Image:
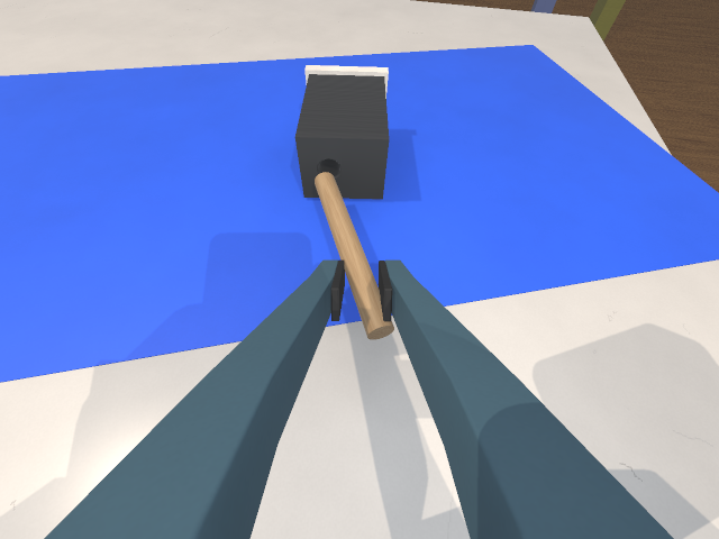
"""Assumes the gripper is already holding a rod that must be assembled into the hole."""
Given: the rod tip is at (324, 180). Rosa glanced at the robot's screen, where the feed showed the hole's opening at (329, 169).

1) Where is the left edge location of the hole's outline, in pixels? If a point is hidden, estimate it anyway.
(318, 167)
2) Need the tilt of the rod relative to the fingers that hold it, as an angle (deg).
42 degrees
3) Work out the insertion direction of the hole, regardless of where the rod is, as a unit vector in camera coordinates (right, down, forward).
[0.01, -0.81, 0.59]
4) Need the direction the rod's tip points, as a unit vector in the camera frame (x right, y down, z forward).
[-0.29, -0.78, 0.55]
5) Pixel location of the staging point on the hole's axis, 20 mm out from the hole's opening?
(326, 197)
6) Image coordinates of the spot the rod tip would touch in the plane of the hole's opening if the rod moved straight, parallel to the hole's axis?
(325, 174)
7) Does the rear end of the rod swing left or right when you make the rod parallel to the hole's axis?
Left
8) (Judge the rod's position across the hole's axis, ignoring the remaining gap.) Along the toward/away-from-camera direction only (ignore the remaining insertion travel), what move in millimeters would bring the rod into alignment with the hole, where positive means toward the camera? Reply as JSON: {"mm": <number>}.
{"mm": 3}
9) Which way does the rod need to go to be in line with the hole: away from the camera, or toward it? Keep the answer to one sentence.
It needs to go toward the camera.
